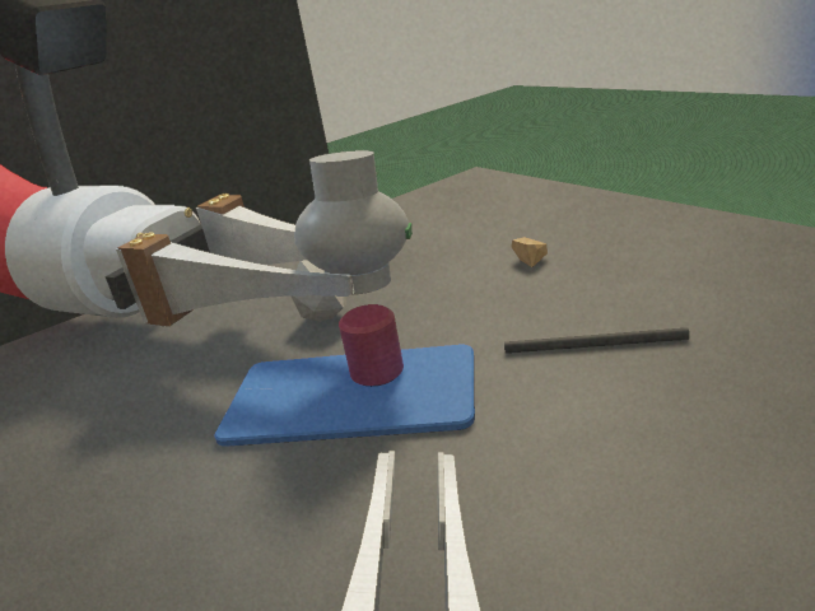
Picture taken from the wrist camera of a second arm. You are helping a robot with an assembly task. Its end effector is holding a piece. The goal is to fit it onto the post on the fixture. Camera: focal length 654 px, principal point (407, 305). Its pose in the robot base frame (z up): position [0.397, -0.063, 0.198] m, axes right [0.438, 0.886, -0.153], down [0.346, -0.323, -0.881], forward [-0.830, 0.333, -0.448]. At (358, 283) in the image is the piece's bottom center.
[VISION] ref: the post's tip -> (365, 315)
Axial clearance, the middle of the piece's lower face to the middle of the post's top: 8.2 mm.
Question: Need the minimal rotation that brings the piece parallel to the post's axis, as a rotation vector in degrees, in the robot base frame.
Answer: [5, 4, 0]
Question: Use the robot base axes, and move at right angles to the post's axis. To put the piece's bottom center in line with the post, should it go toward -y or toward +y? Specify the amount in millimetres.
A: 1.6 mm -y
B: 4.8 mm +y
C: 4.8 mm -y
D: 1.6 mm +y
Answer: C
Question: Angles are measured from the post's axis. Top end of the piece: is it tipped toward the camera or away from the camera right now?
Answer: away
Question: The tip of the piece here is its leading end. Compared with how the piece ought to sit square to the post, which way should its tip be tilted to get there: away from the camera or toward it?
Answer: Away from the camera
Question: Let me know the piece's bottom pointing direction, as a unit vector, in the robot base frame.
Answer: [0.07, -0.09, -0.99]
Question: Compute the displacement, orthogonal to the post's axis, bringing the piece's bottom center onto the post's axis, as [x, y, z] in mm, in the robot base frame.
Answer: [15.2, -4.8, 0.0]
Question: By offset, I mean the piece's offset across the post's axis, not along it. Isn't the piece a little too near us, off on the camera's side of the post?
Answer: No
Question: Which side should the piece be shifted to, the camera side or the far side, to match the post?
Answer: The camera side, 15.9 mm.
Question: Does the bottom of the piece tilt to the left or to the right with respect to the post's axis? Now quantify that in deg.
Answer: left, 4°
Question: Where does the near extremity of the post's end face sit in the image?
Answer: (367, 326)
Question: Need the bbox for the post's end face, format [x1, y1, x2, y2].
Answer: [342, 304, 388, 327]
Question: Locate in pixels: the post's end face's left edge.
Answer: (342, 320)
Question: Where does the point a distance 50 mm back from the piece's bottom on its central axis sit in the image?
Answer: (343, 172)
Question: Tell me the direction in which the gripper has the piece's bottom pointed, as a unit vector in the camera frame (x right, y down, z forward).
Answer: [0.10, 0.93, 0.35]
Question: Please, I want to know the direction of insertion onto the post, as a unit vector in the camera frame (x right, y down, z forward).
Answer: [0.15, 0.88, 0.45]
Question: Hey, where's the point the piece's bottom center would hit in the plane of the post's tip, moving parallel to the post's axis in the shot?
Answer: (362, 299)
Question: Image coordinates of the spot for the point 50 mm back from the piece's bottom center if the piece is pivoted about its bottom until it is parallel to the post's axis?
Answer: (336, 175)
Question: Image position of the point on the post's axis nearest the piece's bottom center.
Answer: (362, 298)
